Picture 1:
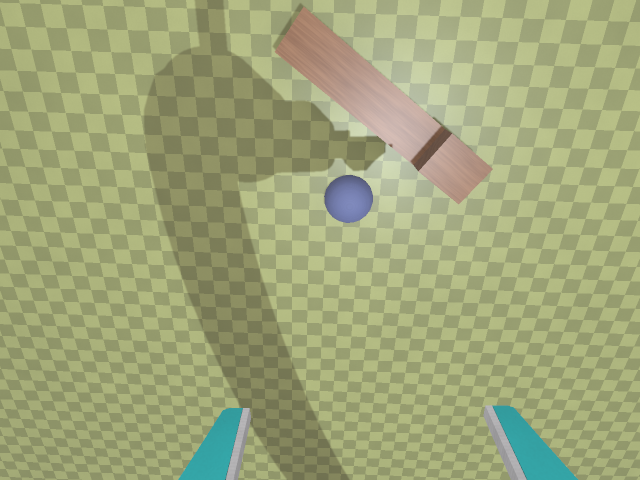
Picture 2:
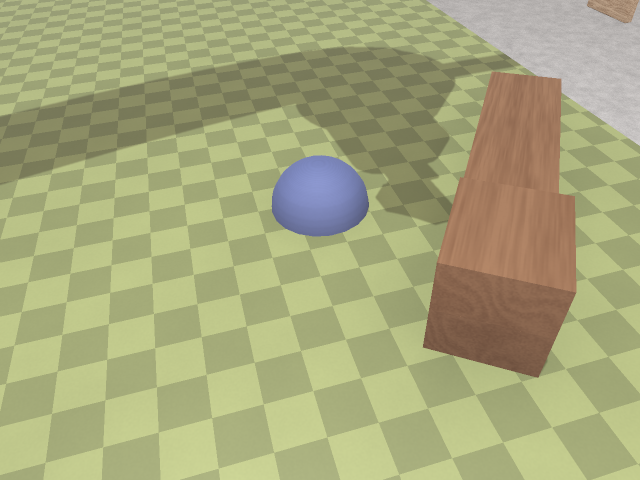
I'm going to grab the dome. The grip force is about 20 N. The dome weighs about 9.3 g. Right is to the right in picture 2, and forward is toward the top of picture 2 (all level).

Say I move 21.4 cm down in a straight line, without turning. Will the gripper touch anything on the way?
Yes.
